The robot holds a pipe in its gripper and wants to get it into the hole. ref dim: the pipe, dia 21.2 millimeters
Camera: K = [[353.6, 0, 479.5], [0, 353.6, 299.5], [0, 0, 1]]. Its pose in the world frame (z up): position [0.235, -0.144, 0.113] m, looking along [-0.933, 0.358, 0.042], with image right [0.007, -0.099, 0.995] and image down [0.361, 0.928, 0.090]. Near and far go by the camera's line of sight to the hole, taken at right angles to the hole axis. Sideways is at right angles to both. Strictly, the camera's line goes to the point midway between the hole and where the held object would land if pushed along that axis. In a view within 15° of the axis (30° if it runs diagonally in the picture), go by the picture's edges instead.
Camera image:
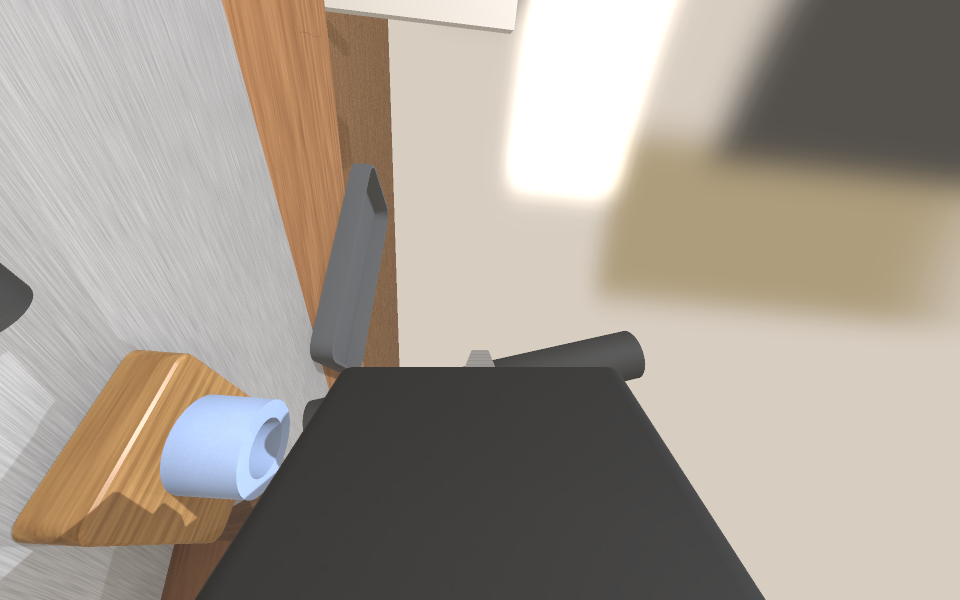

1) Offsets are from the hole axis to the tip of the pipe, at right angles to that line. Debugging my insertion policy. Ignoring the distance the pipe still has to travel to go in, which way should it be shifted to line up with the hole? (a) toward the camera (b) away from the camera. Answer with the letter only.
a

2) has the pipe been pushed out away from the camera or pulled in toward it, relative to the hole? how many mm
pushed out away from the camera, 6 mm

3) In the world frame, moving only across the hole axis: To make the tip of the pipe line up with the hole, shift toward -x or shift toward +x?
+x

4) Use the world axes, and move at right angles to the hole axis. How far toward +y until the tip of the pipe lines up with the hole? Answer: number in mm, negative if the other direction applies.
2

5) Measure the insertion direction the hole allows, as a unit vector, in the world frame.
[0.00, 0.00, -1.00]

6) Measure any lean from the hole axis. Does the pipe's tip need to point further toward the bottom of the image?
No

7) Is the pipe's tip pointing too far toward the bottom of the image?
Yes

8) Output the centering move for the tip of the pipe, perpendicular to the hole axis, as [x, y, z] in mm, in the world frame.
[10.1, 2.3, 0.0]

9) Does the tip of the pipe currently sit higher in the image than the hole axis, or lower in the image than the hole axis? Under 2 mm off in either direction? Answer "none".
higher

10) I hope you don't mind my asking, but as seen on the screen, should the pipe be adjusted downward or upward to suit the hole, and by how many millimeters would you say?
Downward, 9 mm
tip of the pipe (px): [314, 426]
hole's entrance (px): [266, 447]
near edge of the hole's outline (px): [251, 447]
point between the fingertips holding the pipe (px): [480, 380]
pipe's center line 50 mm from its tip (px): [435, 398]
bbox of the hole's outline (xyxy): [248, 417, 281, 479]
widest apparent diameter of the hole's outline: 65 px
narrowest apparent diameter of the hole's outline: 26 px
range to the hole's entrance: 16.7 cm
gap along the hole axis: 14 mm
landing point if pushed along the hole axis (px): [279, 424]
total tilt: 17.0 degrees
